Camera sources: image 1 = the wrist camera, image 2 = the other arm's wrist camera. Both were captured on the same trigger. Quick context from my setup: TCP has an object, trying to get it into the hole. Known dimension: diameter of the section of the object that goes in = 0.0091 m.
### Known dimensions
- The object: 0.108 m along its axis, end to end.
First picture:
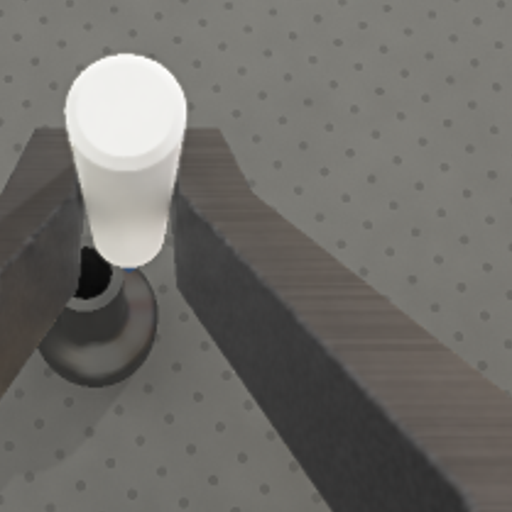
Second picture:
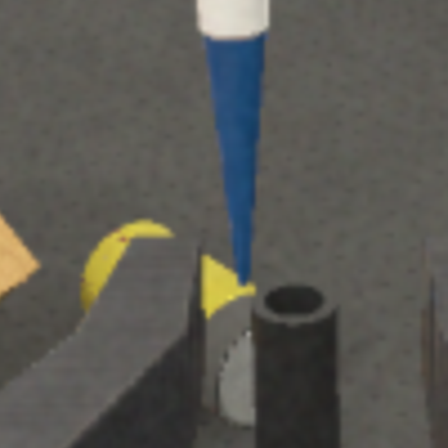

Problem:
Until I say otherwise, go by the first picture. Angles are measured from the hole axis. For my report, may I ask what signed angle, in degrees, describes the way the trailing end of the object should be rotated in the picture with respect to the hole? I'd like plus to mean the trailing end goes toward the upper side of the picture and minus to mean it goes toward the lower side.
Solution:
+4°
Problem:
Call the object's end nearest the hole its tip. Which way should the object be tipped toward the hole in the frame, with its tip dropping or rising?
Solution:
dropping
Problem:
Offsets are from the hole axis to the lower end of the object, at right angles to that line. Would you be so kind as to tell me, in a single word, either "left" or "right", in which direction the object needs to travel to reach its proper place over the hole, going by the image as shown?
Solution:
left
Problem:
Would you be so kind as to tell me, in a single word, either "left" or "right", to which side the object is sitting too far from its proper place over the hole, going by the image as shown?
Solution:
right
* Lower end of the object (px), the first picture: (129, 267)
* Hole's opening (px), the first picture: (85, 272)
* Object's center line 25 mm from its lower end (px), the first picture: (128, 247)
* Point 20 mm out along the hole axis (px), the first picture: (81, 250)
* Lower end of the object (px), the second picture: (243, 283)
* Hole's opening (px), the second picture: (294, 300)
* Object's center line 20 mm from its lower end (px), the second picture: (239, 163)
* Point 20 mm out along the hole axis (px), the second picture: (291, 185)
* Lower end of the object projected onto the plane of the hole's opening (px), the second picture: (244, 303)
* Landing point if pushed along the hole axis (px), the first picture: (129, 271)
